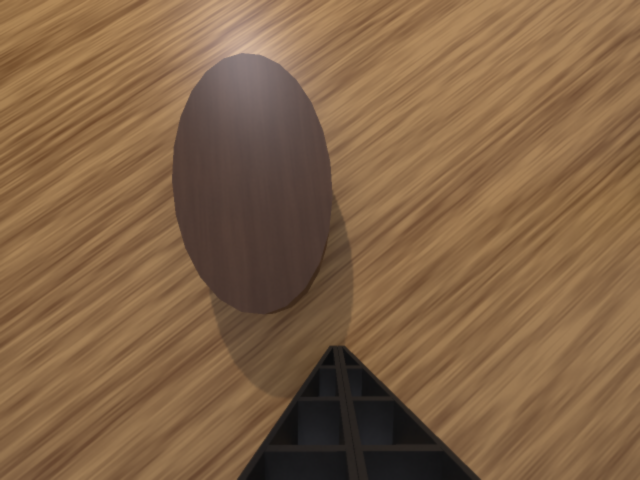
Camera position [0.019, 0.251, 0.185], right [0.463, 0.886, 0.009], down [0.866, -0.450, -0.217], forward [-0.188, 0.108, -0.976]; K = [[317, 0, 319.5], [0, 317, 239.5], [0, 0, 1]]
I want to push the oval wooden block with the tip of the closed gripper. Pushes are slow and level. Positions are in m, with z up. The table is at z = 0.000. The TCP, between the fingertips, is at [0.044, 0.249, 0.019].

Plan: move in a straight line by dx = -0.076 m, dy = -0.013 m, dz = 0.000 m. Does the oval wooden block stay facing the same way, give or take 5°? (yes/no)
no

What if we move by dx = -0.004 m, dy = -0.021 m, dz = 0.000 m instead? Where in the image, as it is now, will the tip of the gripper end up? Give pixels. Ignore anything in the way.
[295, 372]

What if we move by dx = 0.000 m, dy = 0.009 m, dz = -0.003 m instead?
[352, 349]
